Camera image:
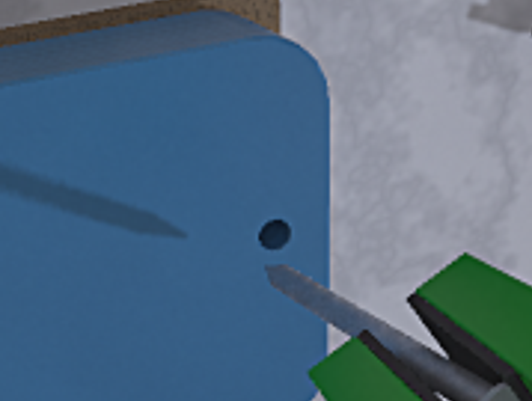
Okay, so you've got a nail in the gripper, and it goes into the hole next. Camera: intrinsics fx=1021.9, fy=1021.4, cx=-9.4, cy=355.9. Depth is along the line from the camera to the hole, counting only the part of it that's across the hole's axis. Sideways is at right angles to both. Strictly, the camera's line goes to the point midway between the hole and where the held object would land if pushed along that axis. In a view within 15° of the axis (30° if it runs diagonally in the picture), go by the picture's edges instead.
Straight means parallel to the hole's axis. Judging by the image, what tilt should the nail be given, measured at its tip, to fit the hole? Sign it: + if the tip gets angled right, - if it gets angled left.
7°
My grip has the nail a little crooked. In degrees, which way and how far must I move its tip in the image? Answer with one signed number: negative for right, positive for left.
-7°
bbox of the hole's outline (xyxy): [259, 220, 290, 250]
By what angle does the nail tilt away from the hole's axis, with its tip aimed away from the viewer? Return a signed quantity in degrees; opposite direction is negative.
4
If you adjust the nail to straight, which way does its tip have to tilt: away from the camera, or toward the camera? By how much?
Toward the camera, 4 degrees
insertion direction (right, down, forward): [-0.12, -0.46, 0.88]
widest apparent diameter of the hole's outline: 33 px
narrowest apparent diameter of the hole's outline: 28 px
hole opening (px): [274, 235]
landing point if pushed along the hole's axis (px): [247, 247]
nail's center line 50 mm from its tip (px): [443, 376]
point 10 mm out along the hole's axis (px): [298, 257]
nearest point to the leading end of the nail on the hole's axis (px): [295, 254]
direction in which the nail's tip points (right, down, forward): [-0.15, -0.33, 0.93]
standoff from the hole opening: 8.7 mm
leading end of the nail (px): [266, 267]
